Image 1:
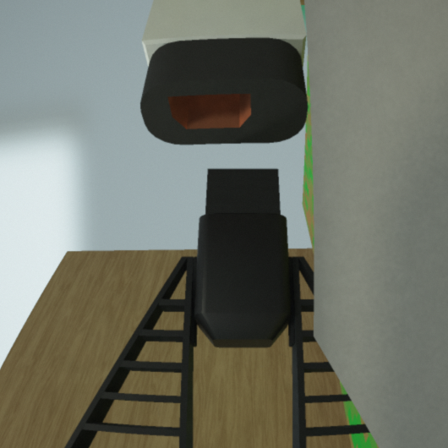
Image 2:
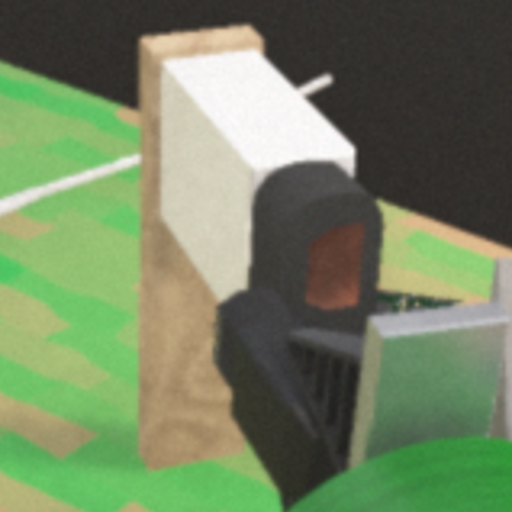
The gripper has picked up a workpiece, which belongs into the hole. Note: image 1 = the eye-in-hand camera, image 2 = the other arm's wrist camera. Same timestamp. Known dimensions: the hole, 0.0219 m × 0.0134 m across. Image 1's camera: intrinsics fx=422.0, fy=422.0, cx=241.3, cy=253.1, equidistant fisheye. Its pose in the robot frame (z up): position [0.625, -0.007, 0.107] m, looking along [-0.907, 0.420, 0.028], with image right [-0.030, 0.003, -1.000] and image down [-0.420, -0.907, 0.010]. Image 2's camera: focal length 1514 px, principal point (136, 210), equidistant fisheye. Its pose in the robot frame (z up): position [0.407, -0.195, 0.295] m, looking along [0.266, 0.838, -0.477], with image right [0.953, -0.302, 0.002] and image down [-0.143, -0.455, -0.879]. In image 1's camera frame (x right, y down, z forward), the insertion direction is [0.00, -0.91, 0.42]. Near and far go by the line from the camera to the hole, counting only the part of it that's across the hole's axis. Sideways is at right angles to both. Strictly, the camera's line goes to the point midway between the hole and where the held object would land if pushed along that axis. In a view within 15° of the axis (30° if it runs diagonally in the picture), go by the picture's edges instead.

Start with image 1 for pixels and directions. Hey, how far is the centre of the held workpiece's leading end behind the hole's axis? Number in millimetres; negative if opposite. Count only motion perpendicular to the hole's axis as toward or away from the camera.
+24.5

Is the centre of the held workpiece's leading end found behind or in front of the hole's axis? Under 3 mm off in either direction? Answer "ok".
Behind

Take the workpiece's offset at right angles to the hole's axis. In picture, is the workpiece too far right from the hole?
Yes

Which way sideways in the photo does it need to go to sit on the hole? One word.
left

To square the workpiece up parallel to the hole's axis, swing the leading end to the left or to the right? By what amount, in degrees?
0 degrees

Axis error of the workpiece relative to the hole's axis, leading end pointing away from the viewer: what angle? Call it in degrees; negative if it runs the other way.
0
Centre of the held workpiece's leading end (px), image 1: (242, 180)
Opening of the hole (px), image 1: (210, 112)
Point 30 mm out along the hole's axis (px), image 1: (205, 204)
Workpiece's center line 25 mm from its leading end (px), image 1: (242, 252)
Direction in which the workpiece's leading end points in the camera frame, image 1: [0.00, -0.91, 0.42]
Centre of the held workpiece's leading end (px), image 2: (240, 329)
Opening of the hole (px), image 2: (334, 268)
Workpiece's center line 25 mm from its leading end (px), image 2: (282, 390)
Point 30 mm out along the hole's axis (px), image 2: (391, 336)
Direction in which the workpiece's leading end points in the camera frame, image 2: [-0.30, -0.45, 0.84]
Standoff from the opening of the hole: 5.7 mm
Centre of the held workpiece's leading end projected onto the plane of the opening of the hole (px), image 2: (231, 316)
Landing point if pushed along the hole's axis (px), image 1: (242, 165)
